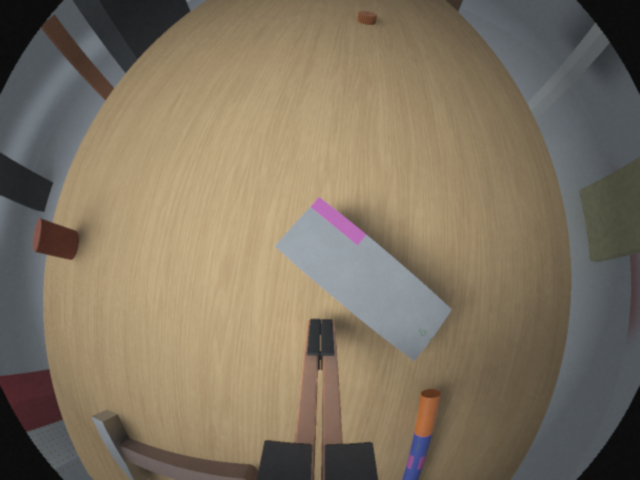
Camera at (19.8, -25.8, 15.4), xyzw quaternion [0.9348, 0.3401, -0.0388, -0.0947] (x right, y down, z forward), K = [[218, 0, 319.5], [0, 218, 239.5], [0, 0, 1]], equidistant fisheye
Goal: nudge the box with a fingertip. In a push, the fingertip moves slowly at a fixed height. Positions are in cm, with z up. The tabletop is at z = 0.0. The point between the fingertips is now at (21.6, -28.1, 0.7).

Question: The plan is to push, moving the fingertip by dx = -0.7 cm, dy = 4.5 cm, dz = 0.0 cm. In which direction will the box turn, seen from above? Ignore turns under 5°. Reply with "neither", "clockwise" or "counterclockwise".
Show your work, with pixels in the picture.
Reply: The push goes from (321, 326) to (354, 269).
In the picture, it goes mostly up.
The center of mass is at (364, 282).
The push's line passes left of the center of mass.
Pushing up, left of the center of mass, turns it clockwise.
Answer: clockwise

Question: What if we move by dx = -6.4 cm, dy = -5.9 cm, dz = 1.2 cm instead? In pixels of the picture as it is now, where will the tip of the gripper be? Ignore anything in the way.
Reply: (195, 326)

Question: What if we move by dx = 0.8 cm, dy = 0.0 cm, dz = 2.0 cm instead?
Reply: (331, 341)

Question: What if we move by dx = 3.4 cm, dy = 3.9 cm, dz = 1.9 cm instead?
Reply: (404, 315)
